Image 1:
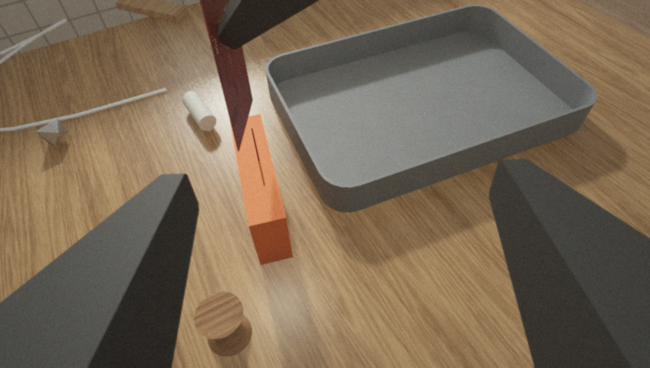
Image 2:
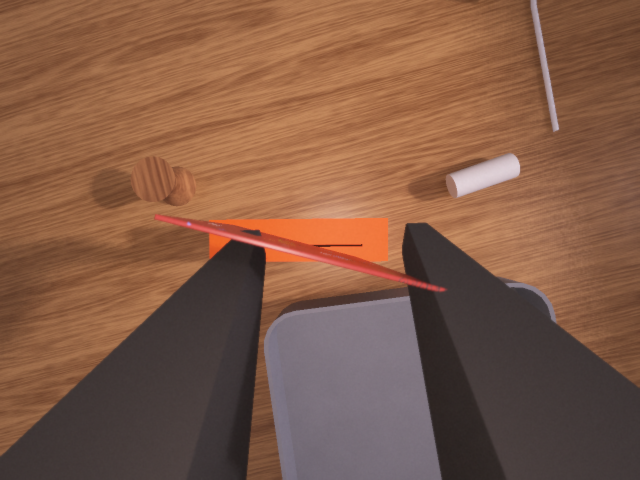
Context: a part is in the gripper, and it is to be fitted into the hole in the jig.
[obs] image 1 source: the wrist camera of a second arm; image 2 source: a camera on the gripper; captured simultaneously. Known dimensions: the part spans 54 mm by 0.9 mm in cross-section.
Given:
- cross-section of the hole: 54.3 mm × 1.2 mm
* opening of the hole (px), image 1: (257, 155)
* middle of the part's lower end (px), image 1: (246, 124)
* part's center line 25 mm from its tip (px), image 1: (237, 87)
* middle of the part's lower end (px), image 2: (295, 242)
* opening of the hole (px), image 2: (310, 245)
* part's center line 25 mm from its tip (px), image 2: (297, 244)
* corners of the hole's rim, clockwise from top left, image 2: (262, 244), (360, 244), (360, 246), (262, 247)
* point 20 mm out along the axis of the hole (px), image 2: (307, 247)
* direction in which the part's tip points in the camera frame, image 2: [-0.10, -0.02, 0.99]
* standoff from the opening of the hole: 32.7 mm
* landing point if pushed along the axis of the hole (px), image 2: (303, 240)
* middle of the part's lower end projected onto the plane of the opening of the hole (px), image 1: (254, 160)
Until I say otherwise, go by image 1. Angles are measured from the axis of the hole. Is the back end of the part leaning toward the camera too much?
No
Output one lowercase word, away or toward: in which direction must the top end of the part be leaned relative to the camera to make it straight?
toward
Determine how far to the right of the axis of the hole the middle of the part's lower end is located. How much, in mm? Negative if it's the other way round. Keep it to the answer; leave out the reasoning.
-2.8
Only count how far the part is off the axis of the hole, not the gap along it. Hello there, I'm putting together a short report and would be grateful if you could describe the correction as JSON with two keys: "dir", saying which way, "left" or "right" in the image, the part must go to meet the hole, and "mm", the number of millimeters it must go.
{"dir": "right", "mm": 2.8}
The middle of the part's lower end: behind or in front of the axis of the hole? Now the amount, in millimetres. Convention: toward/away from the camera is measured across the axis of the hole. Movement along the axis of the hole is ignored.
3.7 mm in front
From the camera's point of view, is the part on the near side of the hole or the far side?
The near side.
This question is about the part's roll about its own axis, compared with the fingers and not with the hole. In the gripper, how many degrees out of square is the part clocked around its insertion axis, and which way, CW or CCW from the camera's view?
17° CW
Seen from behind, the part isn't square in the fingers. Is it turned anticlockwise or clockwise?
clockwise
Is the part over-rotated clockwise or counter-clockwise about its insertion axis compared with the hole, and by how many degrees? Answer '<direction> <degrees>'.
clockwise 15
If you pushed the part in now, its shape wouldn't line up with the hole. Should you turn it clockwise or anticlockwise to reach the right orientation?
Turn it anticlockwise.
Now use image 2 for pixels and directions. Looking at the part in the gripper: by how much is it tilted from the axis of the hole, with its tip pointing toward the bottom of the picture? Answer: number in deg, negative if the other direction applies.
0
